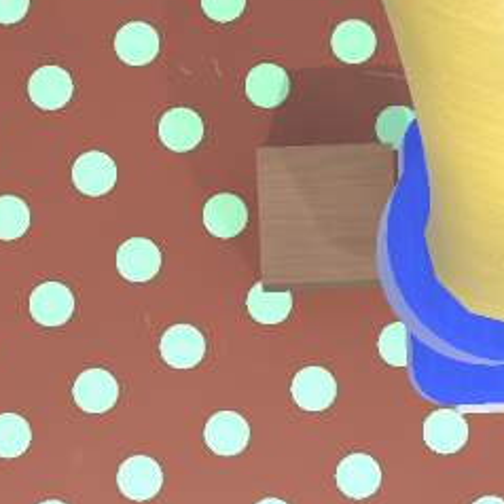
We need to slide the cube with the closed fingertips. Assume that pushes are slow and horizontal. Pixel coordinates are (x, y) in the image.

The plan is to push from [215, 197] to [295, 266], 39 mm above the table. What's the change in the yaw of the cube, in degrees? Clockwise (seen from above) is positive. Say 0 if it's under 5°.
-25
